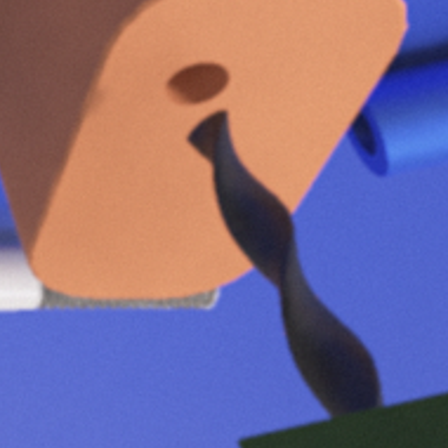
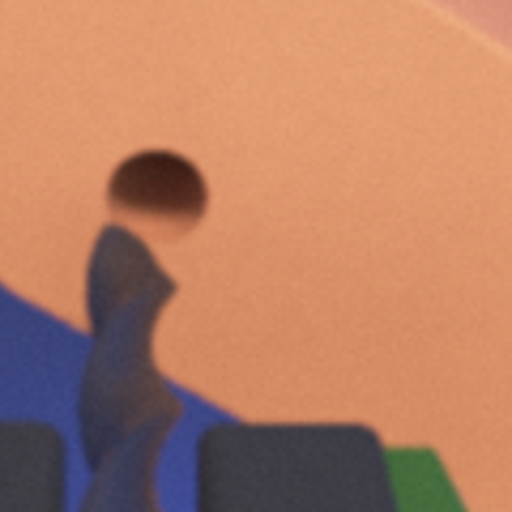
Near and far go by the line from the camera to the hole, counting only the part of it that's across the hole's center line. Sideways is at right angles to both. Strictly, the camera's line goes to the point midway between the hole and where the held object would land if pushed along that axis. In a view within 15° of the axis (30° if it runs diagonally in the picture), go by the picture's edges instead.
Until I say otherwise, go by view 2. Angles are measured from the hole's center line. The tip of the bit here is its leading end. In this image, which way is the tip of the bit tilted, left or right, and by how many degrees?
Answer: Left, 2 degrees
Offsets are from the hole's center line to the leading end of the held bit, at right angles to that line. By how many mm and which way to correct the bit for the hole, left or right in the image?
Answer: 1.5 mm right
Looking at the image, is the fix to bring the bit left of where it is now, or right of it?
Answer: The fix is to bring it right.
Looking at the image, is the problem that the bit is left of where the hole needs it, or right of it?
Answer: It's left of it.
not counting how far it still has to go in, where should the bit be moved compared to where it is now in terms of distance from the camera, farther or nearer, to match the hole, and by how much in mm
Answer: nearer, 1.4 mm
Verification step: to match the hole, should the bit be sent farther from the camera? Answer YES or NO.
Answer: NO
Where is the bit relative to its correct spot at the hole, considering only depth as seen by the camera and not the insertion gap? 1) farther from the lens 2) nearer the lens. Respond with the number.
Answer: 1
